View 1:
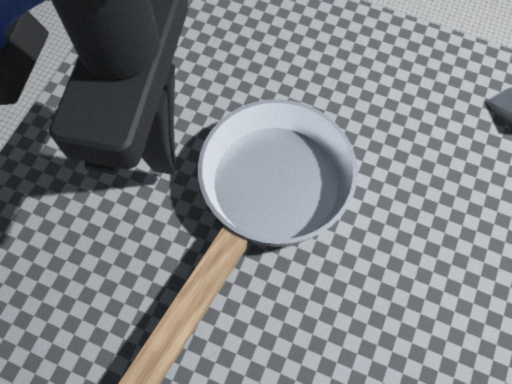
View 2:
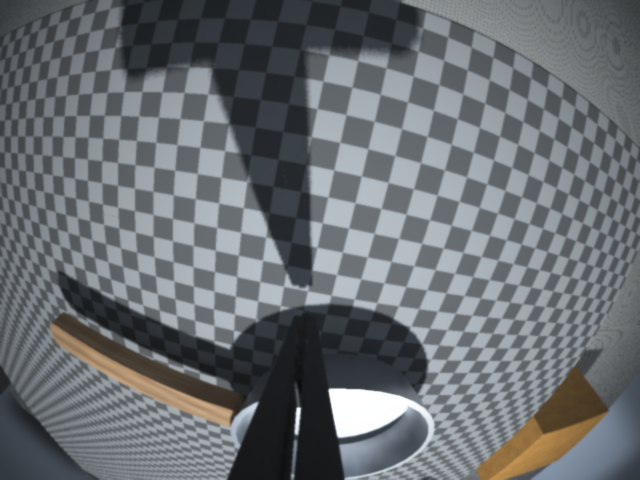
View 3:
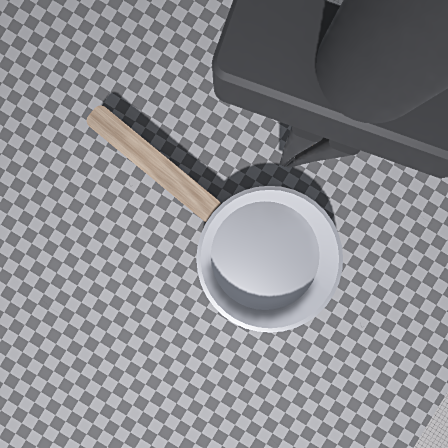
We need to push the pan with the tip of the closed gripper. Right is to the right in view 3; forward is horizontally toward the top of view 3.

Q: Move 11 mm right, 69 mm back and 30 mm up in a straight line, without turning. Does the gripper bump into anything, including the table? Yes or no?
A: Yes
